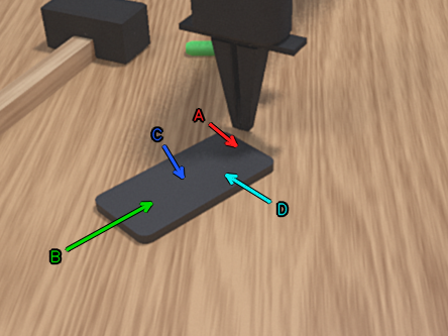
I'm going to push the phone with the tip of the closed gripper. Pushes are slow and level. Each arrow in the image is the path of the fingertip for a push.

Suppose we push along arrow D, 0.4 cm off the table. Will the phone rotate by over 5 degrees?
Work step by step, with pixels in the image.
The push goes from [269, 201] to [227, 175].
In the image, it goes mostly left.
The center of mass is at [187, 183].
The push's line passes above the center of mass.
Pushing left, above the center of mass, turns it counterclockwise.
Answer: Yes
